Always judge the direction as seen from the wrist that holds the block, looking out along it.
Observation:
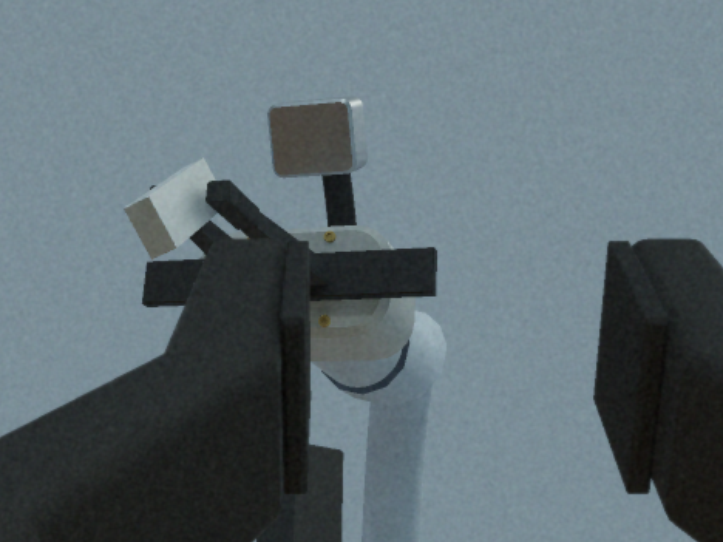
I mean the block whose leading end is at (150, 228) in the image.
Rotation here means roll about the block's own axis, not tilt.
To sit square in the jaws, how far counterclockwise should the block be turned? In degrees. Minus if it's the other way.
20
